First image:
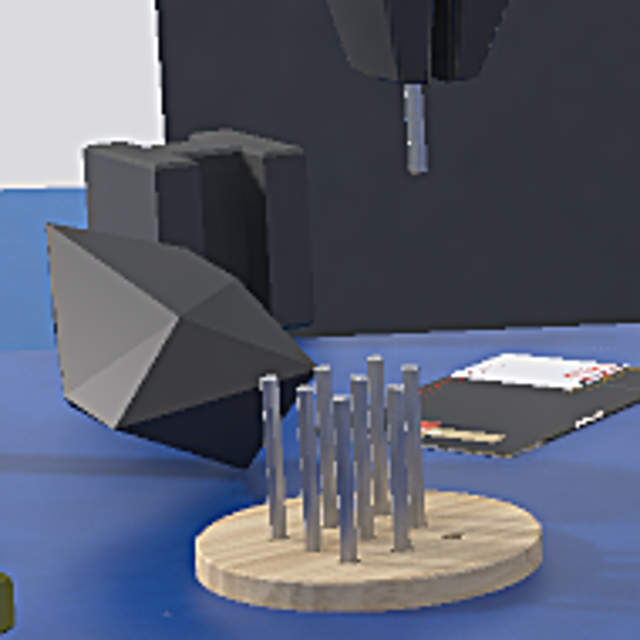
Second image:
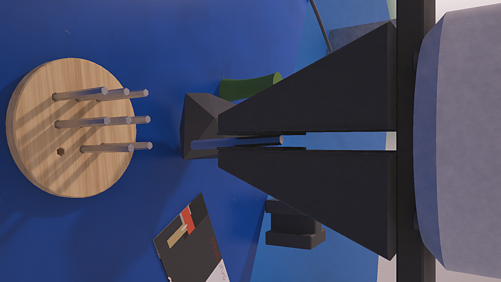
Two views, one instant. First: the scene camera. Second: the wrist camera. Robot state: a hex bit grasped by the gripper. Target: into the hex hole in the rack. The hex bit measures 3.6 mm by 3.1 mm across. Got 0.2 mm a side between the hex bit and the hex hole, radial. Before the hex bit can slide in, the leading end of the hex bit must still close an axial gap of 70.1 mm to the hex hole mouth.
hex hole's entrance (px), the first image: (453, 536)
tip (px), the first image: (418, 171)
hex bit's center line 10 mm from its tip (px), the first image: (415, 118)
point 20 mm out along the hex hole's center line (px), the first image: (449, 435)
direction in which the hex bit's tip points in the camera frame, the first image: [0.03, 0.96, 0.29]
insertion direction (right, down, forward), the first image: [0.01, 0.96, 0.27]
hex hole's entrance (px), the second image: (60, 151)
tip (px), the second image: (192, 145)
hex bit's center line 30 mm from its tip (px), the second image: (265, 140)
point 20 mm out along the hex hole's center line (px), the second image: (91, 151)
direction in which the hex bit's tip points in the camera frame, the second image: [-0.87, 0.06, 0.48]
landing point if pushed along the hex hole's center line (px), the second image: (70, 148)
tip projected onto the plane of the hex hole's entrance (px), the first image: (434, 532)
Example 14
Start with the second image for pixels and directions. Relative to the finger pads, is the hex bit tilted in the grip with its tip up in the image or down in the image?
down
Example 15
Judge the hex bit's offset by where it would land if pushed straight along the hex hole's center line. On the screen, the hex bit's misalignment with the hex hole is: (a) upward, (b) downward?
(a) upward
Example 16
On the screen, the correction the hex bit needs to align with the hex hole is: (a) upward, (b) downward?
(b) downward
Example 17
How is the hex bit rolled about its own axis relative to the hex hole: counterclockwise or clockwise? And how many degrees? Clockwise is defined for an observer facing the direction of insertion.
Hard to tell from this view: probably between 21° clockwise and 12° counterclockwise. A closer look or another angle would help.
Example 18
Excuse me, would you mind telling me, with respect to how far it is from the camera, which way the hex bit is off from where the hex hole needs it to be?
Too far from the camera
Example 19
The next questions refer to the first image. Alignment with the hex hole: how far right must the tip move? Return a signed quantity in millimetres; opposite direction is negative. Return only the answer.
4
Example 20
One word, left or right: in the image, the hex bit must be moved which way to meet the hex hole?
right
